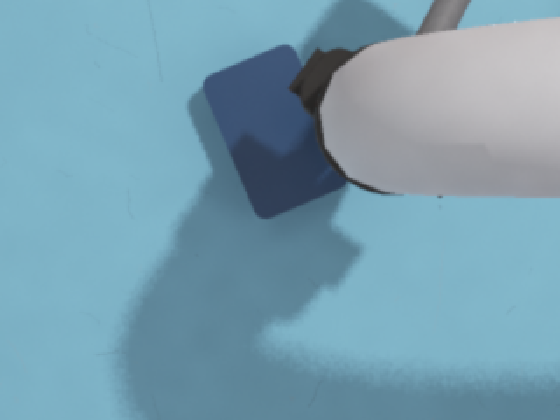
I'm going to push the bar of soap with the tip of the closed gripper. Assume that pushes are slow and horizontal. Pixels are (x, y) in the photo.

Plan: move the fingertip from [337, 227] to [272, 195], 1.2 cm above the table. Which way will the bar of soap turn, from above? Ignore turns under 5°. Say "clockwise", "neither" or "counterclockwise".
clockwise
